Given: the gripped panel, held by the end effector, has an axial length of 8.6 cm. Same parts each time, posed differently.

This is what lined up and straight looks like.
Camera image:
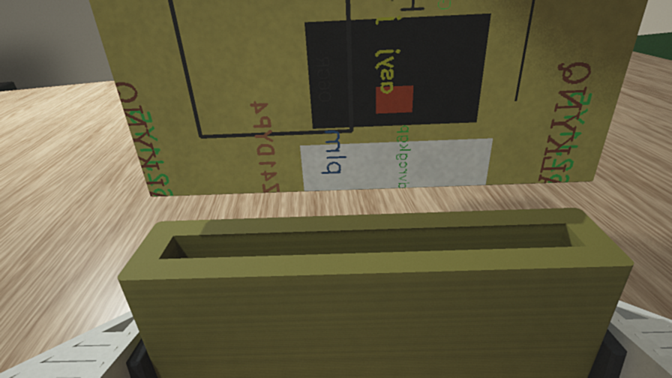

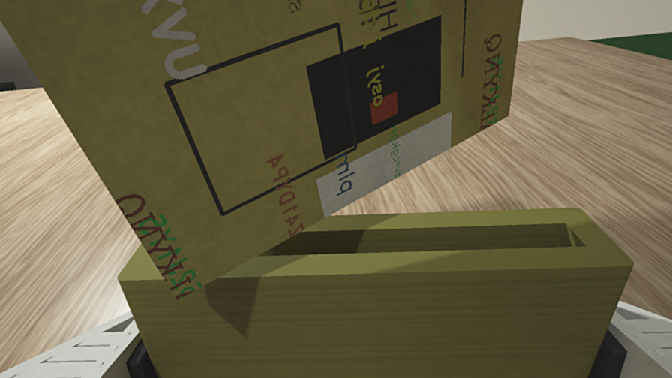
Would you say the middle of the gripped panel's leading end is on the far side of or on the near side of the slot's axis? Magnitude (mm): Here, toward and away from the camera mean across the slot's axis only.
far side, 4.0 mm

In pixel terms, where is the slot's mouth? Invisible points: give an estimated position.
(367, 240)

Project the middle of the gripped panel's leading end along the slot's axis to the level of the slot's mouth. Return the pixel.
(366, 226)

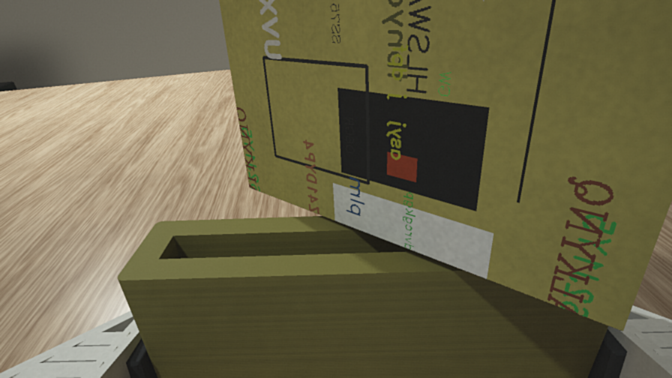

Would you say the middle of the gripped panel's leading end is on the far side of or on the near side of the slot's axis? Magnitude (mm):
far side, 0.5 mm

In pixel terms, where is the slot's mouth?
(367, 240)

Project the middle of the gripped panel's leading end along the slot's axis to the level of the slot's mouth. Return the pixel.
(387, 239)

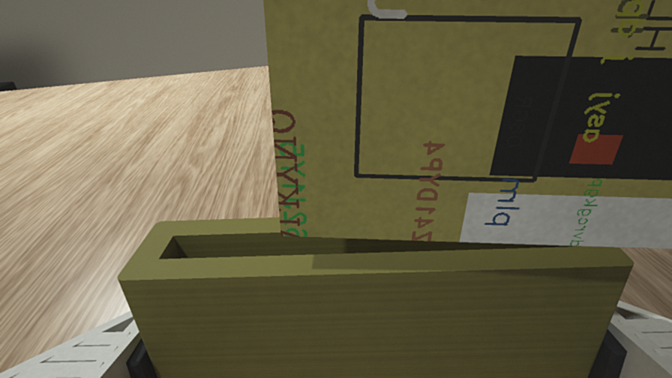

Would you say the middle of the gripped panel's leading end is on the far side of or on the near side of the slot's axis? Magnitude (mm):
near side, 4.1 mm

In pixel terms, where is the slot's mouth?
(367, 240)

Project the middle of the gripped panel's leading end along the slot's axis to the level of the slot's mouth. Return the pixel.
(517, 278)

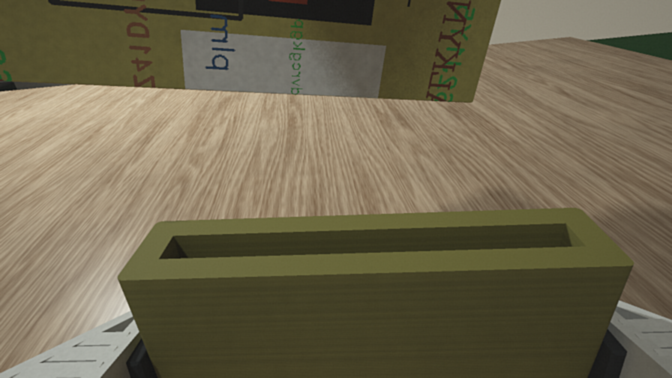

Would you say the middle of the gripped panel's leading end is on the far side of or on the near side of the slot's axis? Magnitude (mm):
far side, 3.6 mm

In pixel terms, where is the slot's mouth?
(367, 240)

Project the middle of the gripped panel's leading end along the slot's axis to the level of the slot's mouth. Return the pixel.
(278, 234)

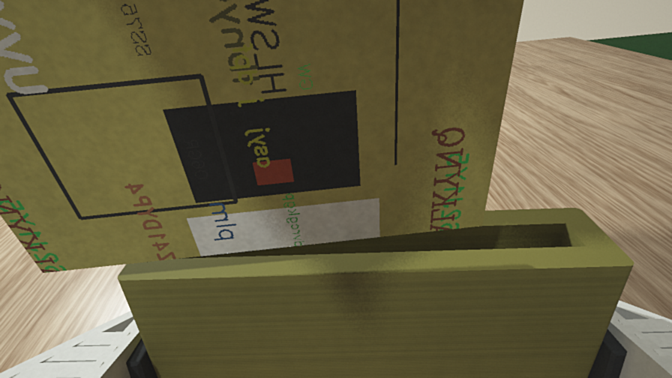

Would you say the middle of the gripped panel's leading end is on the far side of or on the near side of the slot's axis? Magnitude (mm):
near side, 2.7 mm

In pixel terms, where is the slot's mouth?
(367, 240)

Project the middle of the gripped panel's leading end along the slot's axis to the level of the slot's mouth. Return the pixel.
(269, 260)

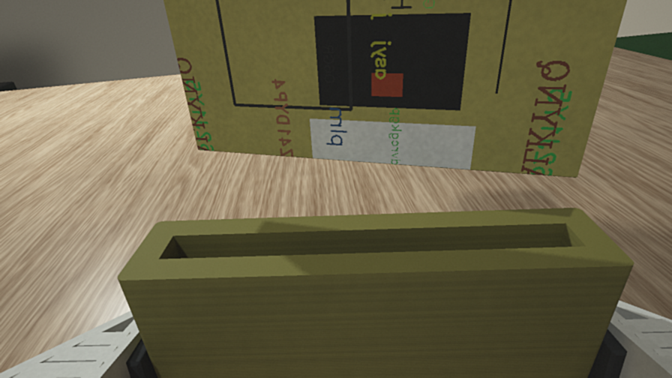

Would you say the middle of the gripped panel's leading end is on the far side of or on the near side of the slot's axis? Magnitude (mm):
far side, 10.2 mm

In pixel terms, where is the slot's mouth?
(367, 240)

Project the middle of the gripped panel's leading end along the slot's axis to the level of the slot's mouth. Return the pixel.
(367, 207)

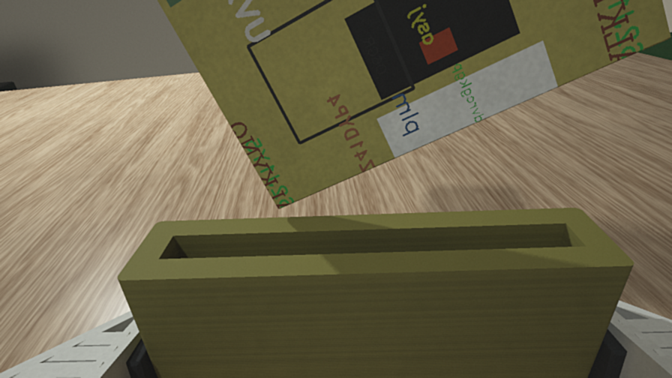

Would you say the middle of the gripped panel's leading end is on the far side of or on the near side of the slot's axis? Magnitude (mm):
far side, 11.3 mm

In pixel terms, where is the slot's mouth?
(367, 240)

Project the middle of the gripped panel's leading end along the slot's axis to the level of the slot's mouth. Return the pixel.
(440, 207)
